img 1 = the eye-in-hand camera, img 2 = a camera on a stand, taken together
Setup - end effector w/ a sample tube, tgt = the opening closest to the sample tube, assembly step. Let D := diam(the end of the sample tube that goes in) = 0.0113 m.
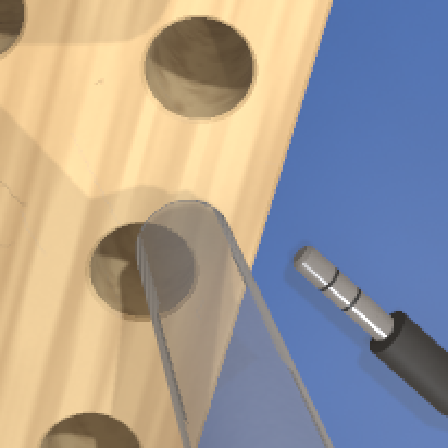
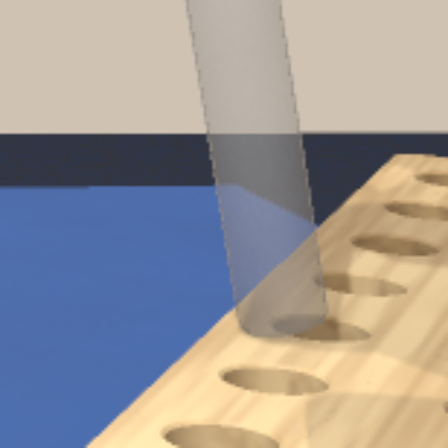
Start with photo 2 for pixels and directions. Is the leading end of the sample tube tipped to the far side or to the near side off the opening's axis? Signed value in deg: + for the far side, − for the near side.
6

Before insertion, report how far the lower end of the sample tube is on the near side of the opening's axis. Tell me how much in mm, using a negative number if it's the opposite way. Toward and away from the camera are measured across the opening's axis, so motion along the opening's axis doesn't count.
5.1

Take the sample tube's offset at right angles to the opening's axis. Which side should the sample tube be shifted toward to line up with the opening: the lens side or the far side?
the far side

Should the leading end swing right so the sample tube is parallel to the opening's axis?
no

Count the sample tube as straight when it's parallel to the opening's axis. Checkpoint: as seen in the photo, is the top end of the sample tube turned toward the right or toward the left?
left
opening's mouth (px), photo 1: (142, 272)
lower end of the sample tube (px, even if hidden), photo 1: (182, 241)
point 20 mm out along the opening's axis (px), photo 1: (115, 374)
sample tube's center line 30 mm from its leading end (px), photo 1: (229, 371)
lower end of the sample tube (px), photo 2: (284, 323)
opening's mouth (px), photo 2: (321, 327)
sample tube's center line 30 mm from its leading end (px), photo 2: (247, 93)
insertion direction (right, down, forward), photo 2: [-0.08, 0.97, 0.23]
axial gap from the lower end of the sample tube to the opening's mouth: 1.5 mm
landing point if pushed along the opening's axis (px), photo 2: (283, 334)
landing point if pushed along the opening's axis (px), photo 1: (184, 235)
